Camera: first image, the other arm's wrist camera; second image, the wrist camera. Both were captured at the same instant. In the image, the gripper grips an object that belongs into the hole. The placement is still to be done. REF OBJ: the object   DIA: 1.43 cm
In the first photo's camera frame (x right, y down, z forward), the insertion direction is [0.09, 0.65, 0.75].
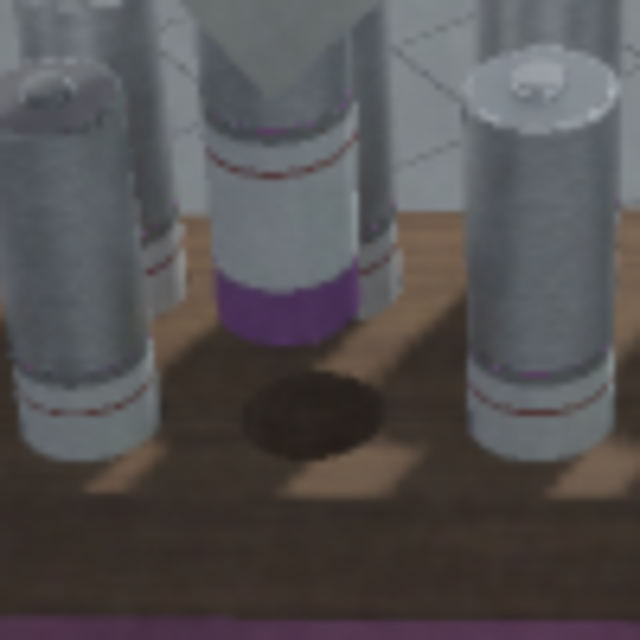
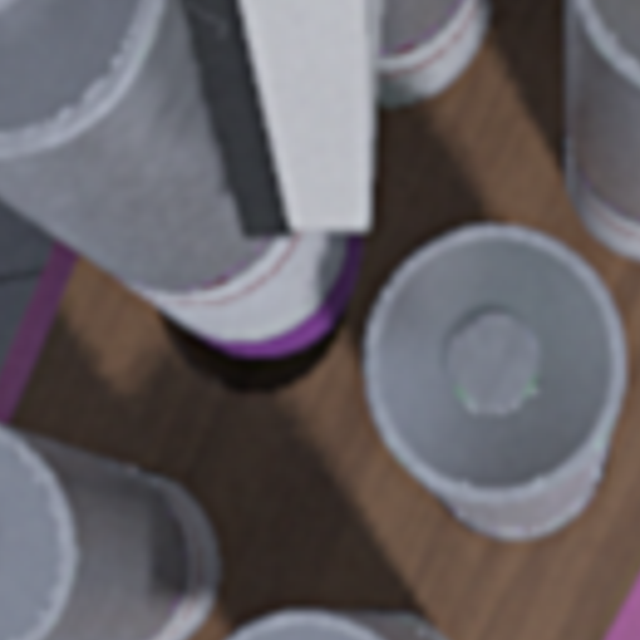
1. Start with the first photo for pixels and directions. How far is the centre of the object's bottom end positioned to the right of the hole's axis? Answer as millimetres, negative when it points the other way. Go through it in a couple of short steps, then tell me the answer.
Leading end at (288, 305), hole at (313, 415)
Gap along the axis ≈ 11.6 mm
Pushed straight in, it lands at (295, 402)
Its miss has a component of 16.3 px left
Scale that way ≈ 9.85 px/mm
Offset = 16.3 / 9.85 = 1.7 mm
=> -1.7

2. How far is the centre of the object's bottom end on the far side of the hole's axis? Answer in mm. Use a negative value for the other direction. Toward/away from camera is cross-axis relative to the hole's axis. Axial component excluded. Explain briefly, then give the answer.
The first photo: leading end at (288, 305), hole at (313, 415)
The second photo: leading end at (259, 245), hole at (251, 291)
Let g be the gap along the axis, d the offset away from the first photo's camera, and s the offset to the right in the first photo
s ≈ -1.7 mm
In the first photo it looks 10.8 mm out along the axis: 0.81 g + 0.59 d = 10.8
In the second photo it looks 1.6 mm out along the axis: 0.26 g - 0.88 d - 0.4 s = 1.6
Solving: g = 11.6 mm, d = 2.4 mm
=> 2.4
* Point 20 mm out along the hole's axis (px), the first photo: (301, 244)
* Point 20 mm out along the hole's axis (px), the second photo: (189, 226)
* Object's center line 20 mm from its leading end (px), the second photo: (184, 165)
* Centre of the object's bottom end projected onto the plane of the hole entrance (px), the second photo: (288, 281)
